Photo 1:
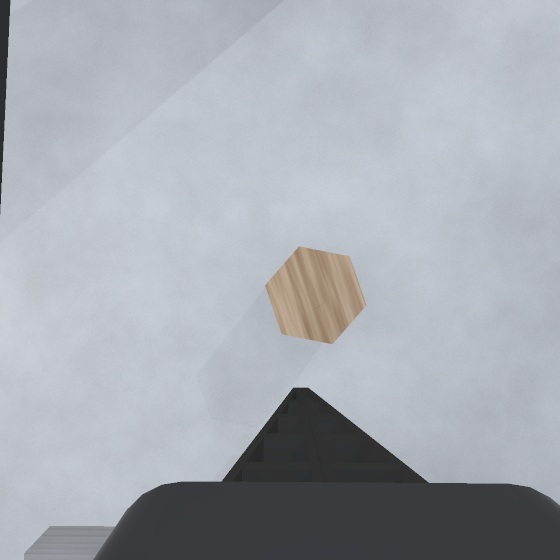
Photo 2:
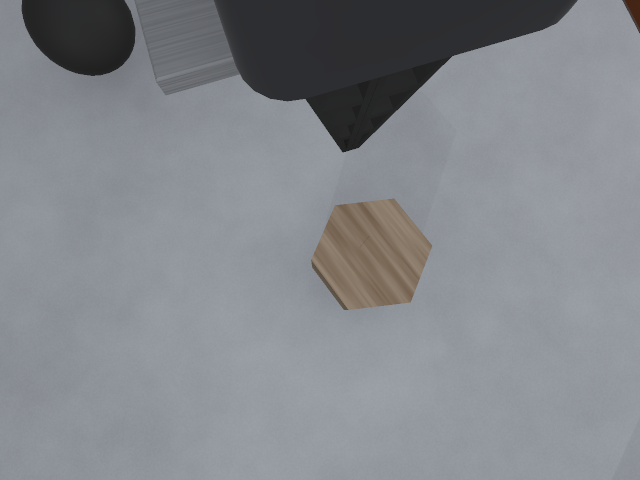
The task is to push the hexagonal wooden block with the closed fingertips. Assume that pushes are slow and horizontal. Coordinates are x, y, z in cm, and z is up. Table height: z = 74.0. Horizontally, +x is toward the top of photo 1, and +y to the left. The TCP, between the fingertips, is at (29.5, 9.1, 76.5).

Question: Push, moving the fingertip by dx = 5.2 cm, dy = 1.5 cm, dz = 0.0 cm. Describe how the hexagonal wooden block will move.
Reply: It slides, and turns clockwise by about 40° (seen from above).
